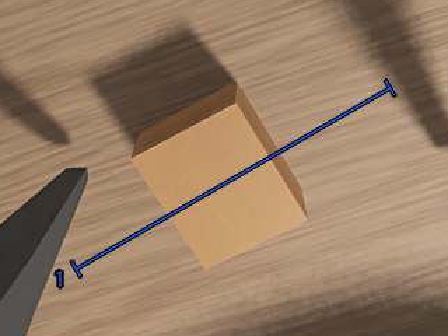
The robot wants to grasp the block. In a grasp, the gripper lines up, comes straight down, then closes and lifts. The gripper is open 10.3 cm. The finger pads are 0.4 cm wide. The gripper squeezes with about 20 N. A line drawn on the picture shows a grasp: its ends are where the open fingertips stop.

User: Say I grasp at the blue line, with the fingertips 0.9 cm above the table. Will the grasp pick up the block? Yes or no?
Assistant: Yes
